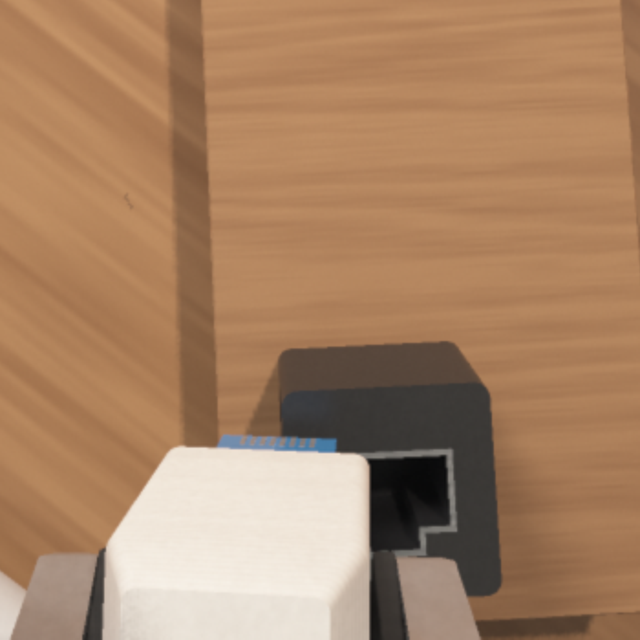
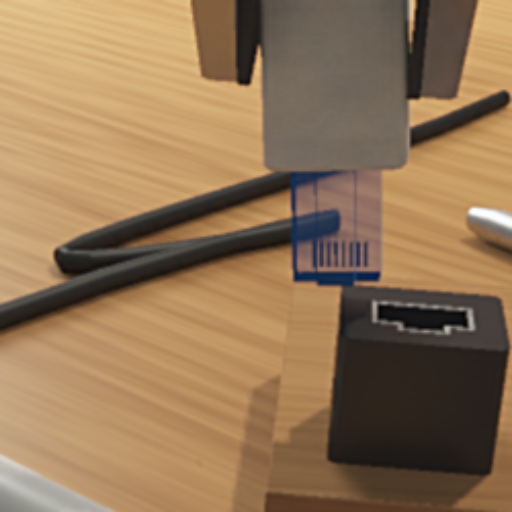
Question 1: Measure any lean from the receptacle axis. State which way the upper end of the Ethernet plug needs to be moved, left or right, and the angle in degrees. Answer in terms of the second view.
Right, 6 degrees
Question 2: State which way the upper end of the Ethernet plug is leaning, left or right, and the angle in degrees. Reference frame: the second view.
Left, 6 degrees
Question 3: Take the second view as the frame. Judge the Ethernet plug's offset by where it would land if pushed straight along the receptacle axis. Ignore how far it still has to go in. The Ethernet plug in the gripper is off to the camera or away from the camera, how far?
Away from the camera, 3 mm.
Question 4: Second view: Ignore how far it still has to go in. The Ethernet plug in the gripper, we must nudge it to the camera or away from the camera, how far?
To the camera, 3 mm.
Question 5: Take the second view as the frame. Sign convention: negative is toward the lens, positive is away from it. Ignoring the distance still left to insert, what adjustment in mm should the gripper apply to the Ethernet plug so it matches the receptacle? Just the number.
-3
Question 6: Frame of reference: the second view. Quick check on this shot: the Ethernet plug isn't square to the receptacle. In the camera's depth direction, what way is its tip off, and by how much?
Toward the camera, 5°
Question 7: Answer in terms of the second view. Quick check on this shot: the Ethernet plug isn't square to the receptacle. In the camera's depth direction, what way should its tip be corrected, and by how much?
Away from the camera, 5°
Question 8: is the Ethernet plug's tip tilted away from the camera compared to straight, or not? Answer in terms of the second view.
no
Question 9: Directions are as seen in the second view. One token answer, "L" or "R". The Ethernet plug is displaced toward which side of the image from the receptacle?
L
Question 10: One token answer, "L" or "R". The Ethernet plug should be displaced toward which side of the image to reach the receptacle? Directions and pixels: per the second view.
R
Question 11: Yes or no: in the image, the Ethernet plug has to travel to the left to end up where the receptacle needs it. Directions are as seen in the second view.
No
